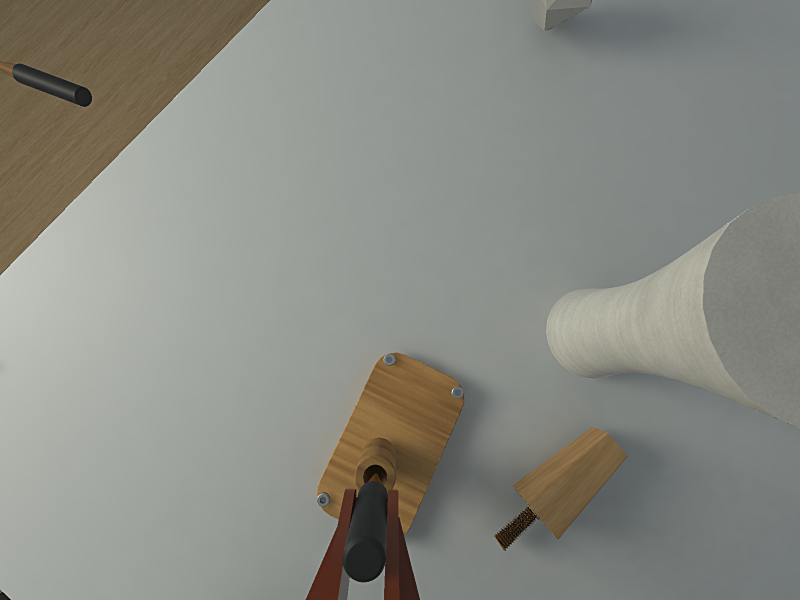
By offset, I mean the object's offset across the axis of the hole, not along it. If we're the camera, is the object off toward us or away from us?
toward us
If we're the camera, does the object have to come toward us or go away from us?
away from us
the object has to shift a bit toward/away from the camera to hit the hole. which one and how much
away, 1 mm
